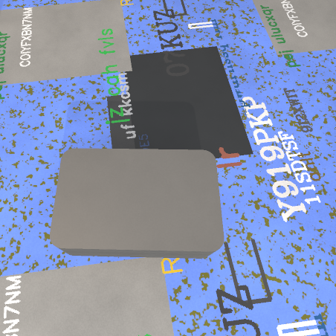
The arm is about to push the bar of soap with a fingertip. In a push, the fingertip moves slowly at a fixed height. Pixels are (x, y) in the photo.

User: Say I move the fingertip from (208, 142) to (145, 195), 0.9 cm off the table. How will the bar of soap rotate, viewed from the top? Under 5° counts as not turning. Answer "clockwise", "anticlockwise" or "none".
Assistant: clockwise
